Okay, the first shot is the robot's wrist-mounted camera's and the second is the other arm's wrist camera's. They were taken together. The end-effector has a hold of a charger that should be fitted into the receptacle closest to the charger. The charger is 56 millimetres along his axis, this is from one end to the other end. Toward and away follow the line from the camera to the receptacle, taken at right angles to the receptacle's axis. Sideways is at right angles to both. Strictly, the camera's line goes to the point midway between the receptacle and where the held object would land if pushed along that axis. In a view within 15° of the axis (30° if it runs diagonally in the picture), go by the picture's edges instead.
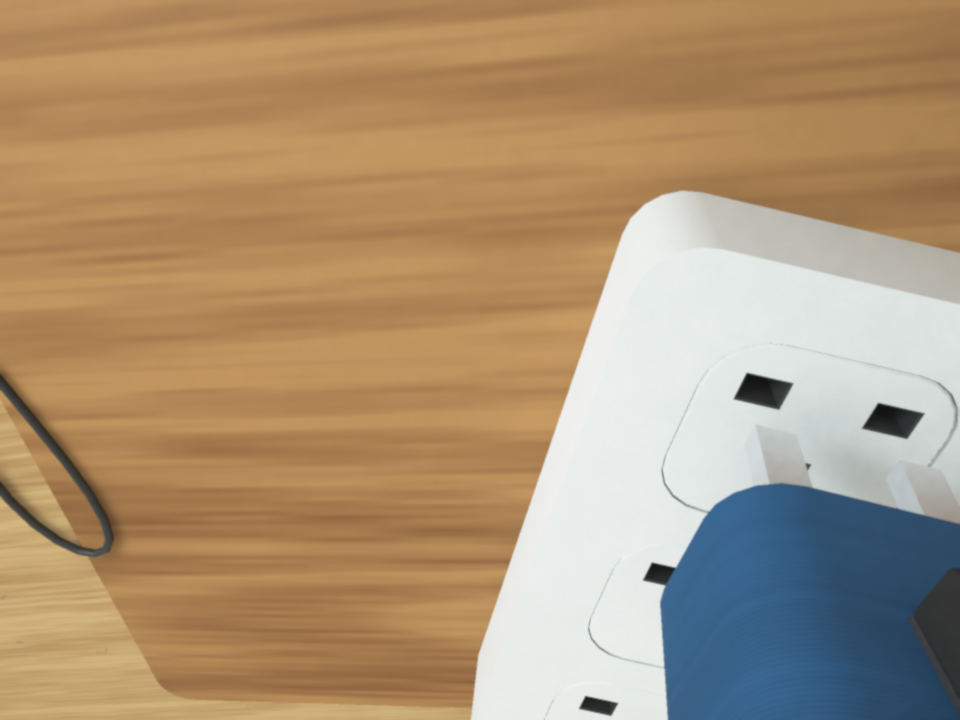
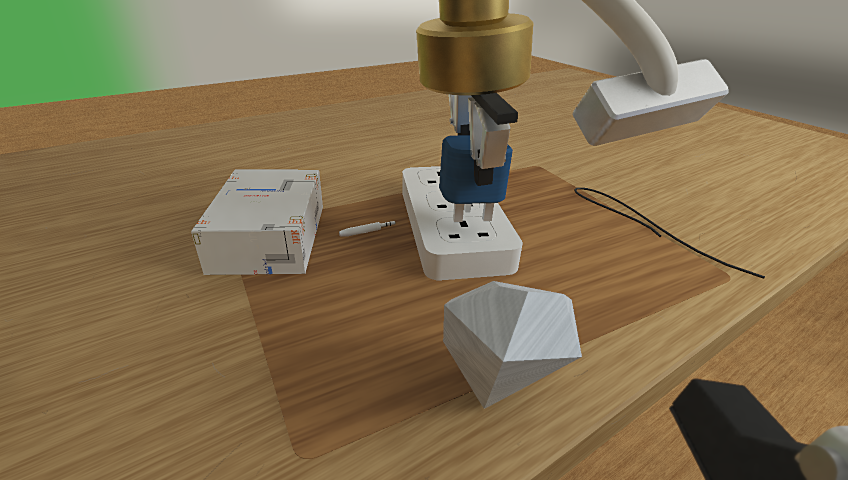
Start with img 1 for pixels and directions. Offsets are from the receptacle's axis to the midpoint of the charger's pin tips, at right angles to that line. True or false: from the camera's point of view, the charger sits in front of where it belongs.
True

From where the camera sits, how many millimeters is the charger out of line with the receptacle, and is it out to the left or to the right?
1.2 mm, to the left

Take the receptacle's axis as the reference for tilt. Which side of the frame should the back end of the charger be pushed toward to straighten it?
Right
